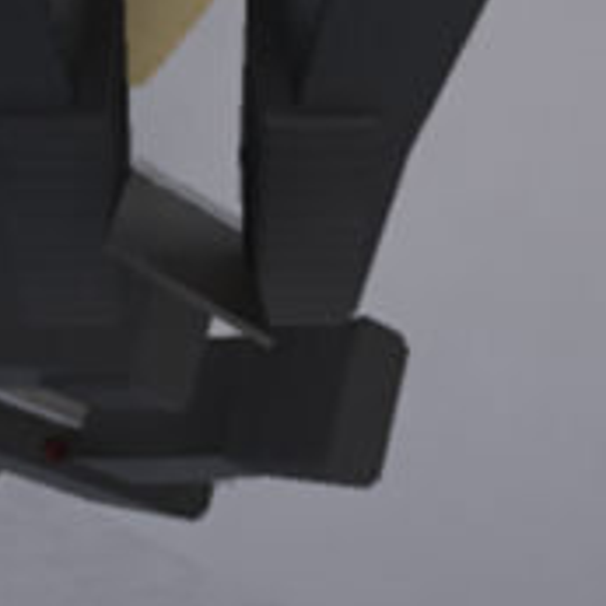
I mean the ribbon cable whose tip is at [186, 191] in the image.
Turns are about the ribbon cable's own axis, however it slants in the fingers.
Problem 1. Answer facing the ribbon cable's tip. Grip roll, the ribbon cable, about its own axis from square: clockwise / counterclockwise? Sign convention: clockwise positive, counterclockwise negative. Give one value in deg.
-31
